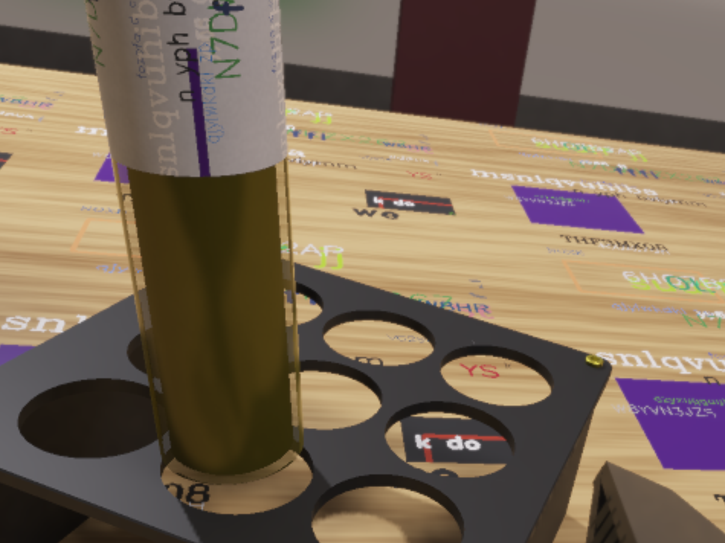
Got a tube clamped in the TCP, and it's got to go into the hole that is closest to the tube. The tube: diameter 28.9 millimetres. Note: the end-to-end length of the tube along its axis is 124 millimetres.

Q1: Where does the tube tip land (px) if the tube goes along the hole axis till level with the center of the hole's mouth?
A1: [233, 460]
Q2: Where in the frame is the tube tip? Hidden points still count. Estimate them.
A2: [234, 447]
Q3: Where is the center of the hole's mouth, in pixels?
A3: [238, 466]
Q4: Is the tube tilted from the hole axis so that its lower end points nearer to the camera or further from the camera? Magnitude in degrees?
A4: Nearer, 2.0°
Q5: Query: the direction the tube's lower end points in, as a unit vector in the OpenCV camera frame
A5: [-0.07, 0.84, 0.54]
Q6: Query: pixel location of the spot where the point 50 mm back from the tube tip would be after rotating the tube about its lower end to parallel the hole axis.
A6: [234, 221]
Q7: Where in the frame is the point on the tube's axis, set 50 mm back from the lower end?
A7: [208, 217]
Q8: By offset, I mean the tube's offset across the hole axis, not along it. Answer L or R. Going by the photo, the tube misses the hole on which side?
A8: L
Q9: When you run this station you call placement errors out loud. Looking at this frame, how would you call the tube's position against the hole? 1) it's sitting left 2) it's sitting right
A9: 1
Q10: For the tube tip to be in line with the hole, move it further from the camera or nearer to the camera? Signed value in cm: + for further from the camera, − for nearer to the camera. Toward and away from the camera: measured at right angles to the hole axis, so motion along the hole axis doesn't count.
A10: -0.2
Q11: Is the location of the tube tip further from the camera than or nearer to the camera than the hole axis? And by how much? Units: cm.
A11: Further, 0.2 cm
